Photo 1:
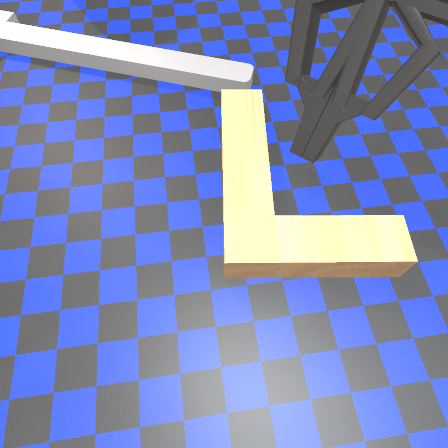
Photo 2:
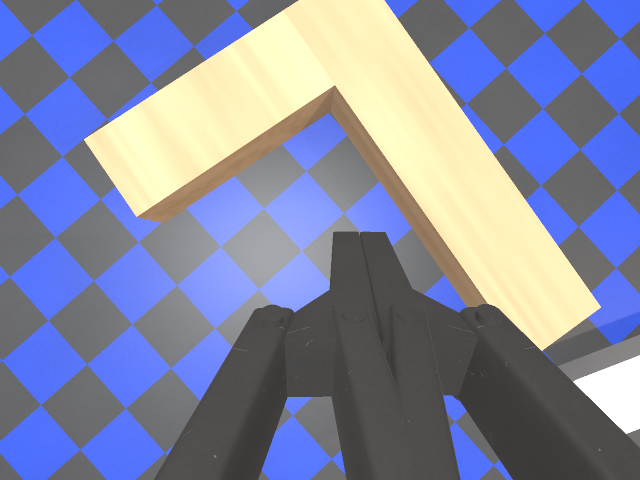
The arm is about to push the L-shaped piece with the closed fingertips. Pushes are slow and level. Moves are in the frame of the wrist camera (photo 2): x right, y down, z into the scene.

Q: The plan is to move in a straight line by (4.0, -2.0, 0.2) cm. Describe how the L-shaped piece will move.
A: It slides, and turns counterclockwise by about 25° (seen from above).
